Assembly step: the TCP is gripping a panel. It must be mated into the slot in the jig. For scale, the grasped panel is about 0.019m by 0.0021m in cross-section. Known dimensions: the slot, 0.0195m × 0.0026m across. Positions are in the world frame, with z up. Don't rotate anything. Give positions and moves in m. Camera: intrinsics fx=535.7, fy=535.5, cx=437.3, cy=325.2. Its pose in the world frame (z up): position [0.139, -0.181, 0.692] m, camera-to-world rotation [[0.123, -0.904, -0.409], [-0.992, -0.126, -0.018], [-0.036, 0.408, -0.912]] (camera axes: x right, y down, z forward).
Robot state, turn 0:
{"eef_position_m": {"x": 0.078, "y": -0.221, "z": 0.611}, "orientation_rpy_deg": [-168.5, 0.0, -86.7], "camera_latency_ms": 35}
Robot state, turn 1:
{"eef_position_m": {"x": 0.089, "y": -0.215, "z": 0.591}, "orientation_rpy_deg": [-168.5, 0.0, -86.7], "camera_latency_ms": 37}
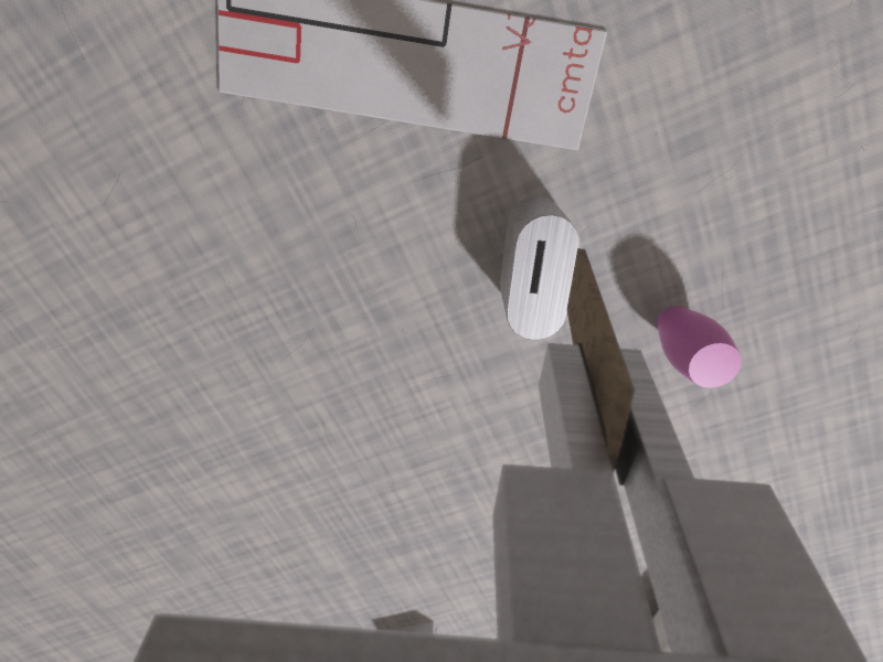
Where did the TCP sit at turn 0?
{"x": 0.078, "y": -0.221, "z": 0.611}
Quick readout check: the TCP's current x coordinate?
0.089 m
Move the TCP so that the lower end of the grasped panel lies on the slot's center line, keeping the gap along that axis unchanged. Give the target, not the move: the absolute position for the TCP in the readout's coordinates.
{"x": 0.081, "y": -0.210, "z": 0.591}
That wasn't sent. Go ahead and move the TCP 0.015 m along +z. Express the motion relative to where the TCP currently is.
{"x": 0.000, "y": 0.000, "z": 0.015}
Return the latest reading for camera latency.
37 ms
